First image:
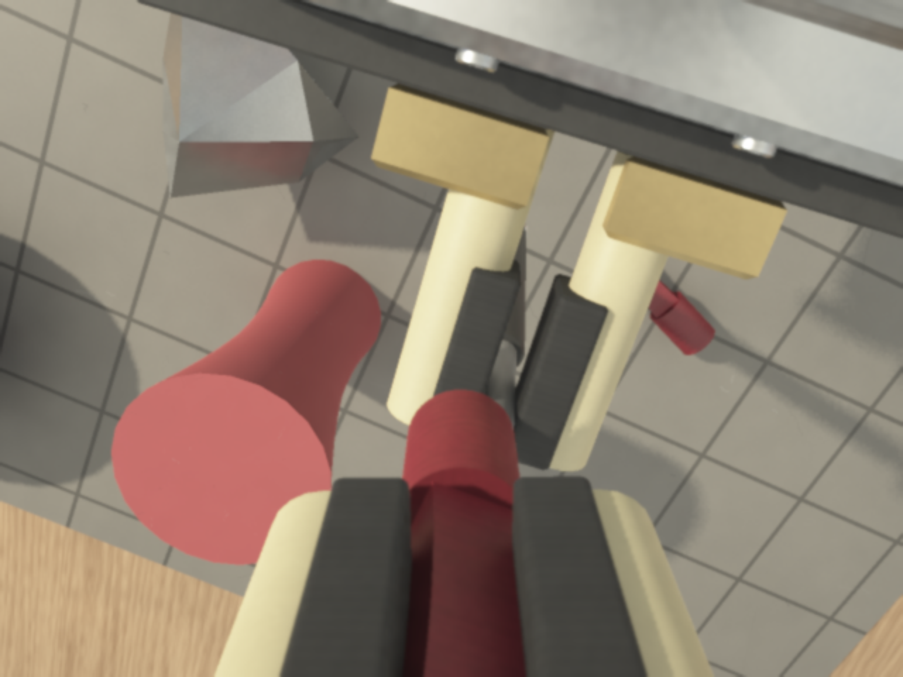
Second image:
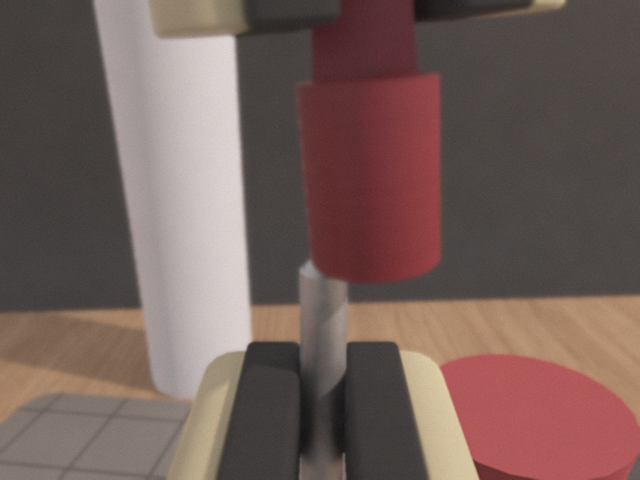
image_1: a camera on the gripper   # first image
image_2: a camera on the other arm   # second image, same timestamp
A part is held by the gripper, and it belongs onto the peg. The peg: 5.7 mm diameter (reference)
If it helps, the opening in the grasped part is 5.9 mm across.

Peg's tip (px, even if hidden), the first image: (490, 471)
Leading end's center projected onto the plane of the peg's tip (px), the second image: (374, 277)

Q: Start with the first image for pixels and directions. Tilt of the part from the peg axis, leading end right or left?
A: Left

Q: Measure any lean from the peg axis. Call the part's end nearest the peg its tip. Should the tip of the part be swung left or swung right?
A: It should be swung right.

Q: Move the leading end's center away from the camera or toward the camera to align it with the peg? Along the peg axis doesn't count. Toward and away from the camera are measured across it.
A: Away

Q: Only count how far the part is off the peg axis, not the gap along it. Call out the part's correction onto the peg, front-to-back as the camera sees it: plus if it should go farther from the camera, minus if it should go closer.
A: +5.8 mm
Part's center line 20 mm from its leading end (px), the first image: (461, 532)
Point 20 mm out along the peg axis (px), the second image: (325, 81)
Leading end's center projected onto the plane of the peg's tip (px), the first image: (462, 429)
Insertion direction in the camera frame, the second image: [-0.01, 0.95, 0.31]
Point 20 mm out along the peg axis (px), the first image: (481, 569)
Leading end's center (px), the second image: (374, 258)
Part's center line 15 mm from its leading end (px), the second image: (368, 115)
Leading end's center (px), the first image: (460, 436)
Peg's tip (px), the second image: (323, 260)

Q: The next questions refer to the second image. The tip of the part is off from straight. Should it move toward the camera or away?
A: toward
